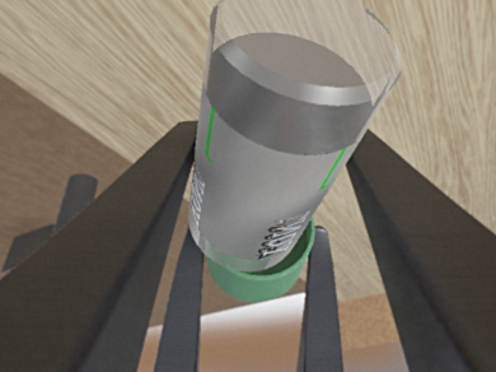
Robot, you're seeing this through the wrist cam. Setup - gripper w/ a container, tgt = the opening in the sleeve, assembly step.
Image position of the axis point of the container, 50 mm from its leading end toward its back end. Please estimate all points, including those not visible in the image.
(277, 121)

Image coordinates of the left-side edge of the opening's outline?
(208, 213)

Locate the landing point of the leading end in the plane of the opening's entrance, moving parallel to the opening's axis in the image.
(241, 246)

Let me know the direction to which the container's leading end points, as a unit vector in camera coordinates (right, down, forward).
[-0.20, 0.68, 0.71]

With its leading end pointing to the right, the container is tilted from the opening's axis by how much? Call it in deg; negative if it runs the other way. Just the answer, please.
-6

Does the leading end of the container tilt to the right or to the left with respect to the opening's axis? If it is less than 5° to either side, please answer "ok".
left

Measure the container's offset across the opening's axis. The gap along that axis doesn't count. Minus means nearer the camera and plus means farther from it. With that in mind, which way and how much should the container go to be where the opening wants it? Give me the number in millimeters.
+11 mm

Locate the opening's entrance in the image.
(260, 221)

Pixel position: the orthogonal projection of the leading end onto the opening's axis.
(265, 190)

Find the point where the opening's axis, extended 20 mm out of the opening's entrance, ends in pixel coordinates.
(264, 196)

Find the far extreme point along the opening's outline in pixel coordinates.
(265, 177)

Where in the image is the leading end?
(244, 216)

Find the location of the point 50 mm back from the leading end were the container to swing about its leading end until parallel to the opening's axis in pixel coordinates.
(254, 119)

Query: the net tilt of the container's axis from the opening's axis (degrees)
6°
